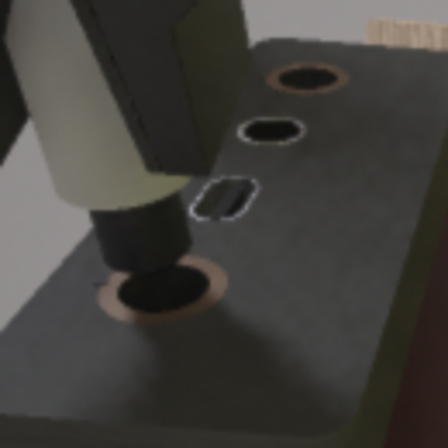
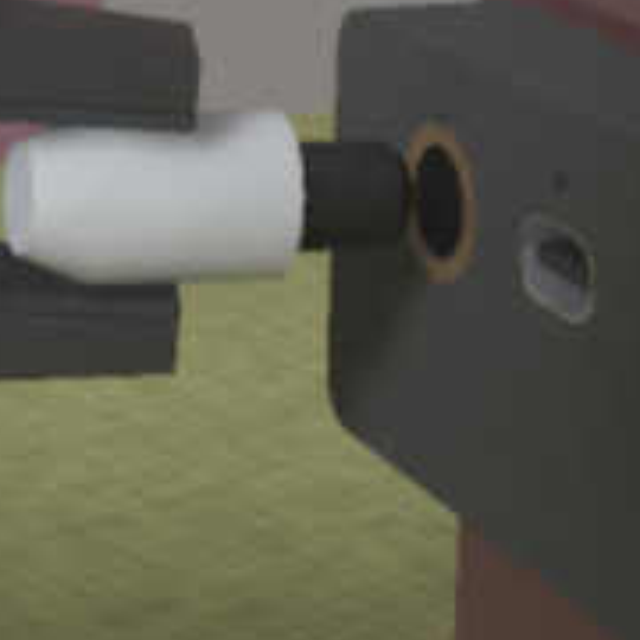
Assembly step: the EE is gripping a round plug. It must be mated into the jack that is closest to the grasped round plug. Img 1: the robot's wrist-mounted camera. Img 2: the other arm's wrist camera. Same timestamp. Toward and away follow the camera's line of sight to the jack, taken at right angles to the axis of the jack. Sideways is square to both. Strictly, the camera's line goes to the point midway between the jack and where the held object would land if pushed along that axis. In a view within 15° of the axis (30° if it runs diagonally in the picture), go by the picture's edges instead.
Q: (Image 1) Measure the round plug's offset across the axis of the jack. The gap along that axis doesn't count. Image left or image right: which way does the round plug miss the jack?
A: Image left
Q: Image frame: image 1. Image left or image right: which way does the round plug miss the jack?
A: Image left
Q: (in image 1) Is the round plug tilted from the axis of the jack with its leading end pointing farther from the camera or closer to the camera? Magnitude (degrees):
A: farther, 2°
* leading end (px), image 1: [151, 258]
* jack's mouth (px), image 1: [164, 287]
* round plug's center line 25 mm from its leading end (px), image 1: [106, 98]
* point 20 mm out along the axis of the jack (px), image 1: [143, 163]
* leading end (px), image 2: [397, 195]
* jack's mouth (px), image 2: [438, 201]
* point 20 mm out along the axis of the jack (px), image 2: [267, 216]
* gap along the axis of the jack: 5 mm
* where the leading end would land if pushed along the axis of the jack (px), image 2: [438, 191]
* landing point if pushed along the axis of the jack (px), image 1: [156, 287]
